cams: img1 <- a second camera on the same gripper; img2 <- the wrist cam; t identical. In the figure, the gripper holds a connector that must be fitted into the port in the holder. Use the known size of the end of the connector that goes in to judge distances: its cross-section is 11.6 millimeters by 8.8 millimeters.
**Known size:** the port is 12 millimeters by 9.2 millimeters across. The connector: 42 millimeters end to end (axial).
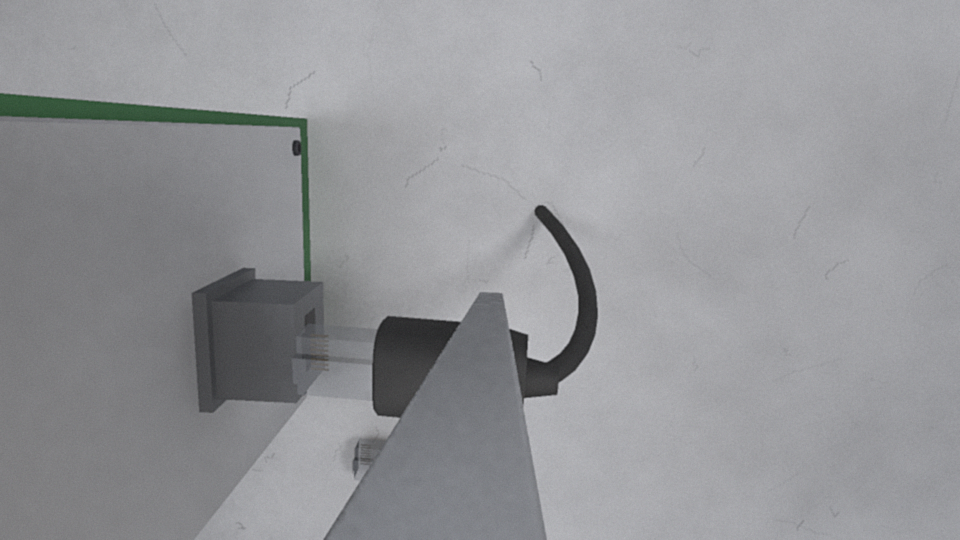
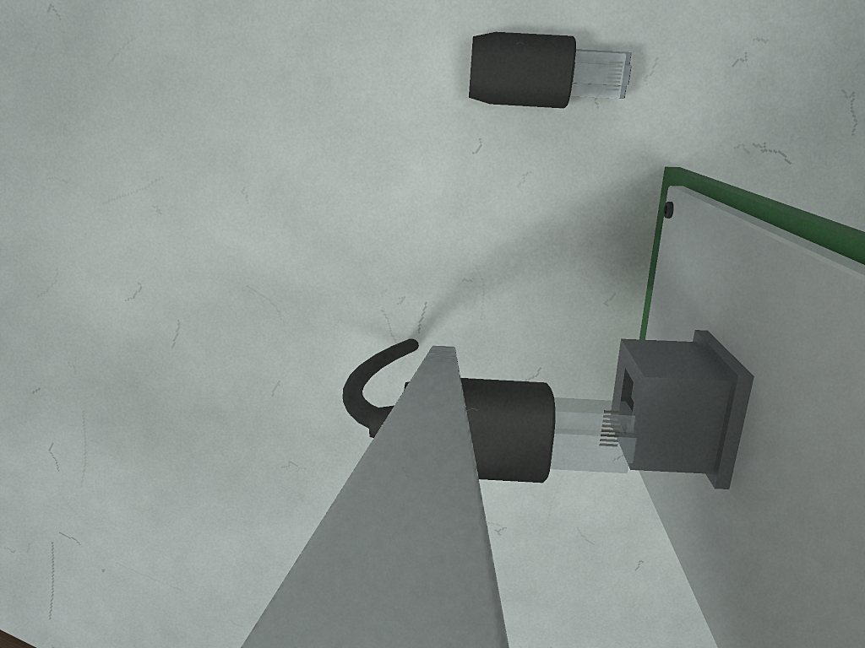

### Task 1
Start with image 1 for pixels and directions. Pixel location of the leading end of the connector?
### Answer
[302, 358]

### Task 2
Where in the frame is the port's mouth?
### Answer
[310, 339]

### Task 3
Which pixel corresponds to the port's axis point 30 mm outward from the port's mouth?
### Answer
[453, 345]

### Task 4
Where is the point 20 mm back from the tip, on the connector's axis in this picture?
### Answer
[407, 367]

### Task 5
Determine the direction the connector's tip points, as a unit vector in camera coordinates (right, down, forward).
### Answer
[-0.99, -0.07, 0.07]

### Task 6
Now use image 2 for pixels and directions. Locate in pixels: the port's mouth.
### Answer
[625, 401]

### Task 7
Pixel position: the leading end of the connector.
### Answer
[627, 437]

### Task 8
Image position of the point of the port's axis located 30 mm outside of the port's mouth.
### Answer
[479, 394]

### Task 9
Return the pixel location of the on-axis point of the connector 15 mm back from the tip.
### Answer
[547, 432]

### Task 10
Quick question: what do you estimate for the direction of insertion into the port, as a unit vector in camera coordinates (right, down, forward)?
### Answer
[1.00, 0.04, -0.04]

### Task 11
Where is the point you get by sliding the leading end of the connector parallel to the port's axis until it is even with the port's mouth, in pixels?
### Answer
[641, 437]

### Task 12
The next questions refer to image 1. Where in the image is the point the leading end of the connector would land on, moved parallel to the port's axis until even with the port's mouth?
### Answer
[288, 357]

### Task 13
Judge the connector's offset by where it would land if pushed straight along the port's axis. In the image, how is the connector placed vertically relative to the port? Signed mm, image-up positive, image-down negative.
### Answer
-3.9 mm

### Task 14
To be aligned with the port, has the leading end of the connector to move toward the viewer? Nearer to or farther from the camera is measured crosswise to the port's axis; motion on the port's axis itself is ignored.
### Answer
No

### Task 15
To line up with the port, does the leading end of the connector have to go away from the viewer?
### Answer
Yes

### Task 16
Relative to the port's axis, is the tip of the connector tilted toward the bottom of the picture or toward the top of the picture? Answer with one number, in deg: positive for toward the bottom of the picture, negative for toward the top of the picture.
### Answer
-2

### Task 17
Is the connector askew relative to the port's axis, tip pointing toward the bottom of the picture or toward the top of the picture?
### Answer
Up

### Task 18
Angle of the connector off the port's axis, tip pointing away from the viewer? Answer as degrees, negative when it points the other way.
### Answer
1

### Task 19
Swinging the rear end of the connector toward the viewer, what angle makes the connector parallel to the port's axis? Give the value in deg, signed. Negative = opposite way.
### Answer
-1

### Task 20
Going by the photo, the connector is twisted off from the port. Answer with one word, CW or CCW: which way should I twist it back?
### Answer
CW

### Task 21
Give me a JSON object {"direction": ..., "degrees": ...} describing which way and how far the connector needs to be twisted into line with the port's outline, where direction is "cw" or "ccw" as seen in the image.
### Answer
{"direction": "cw", "degrees": 4}

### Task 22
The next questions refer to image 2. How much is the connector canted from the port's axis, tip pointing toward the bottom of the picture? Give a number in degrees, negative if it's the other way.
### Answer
0

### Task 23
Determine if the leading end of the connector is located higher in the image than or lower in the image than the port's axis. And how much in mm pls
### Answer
Lower, 6.9 mm

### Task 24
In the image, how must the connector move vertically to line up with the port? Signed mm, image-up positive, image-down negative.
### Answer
+6.9 mm
